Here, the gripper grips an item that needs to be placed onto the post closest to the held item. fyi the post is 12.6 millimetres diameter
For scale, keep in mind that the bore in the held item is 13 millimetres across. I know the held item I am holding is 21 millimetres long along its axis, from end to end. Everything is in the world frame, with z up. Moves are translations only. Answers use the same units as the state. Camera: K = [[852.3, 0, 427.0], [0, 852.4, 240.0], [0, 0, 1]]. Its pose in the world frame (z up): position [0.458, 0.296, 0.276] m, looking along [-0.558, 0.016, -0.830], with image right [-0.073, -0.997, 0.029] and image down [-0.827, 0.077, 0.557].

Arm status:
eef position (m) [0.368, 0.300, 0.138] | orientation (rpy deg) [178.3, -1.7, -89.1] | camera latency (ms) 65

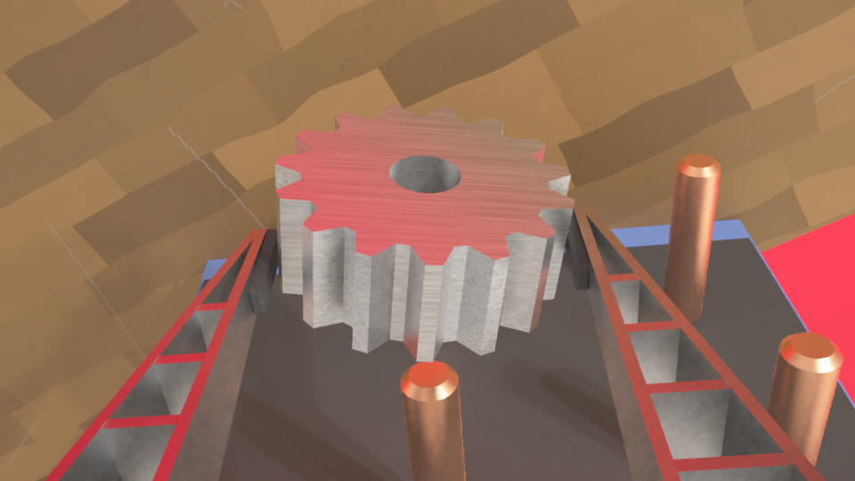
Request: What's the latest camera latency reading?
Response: 65 ms

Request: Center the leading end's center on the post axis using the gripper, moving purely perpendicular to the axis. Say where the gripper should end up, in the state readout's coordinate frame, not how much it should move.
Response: [0.368, 0.300, 0.138]

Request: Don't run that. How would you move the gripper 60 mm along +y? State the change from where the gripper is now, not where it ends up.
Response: [0.000, 0.060, 0.000]
